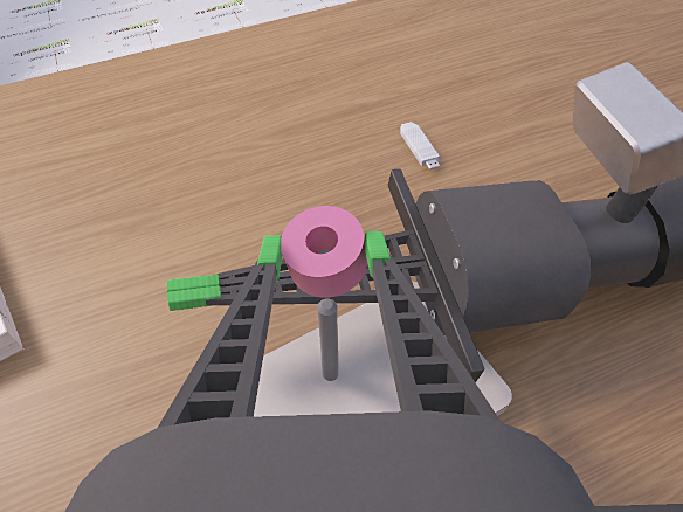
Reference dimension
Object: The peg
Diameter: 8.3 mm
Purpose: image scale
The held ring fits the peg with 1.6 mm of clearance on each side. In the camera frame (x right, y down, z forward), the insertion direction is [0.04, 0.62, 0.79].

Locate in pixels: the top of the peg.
(327, 304)
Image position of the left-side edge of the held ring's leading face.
(289, 266)
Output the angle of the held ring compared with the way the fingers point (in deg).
54.3
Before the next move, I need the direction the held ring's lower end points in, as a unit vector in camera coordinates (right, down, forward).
[0.15, 0.52, 0.84]
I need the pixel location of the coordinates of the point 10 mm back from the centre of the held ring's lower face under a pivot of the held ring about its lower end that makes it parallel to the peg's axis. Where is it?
(327, 245)
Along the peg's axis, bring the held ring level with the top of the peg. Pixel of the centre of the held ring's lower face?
(329, 301)
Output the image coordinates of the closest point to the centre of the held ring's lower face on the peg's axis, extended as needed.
(325, 266)
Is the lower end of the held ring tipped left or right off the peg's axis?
right
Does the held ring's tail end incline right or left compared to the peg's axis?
left
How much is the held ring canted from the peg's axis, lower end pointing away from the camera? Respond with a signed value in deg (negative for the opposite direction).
6.3
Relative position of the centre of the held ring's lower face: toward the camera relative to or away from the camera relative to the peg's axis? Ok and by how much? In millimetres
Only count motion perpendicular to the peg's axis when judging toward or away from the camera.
2 mm away
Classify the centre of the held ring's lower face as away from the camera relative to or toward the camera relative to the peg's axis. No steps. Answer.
away
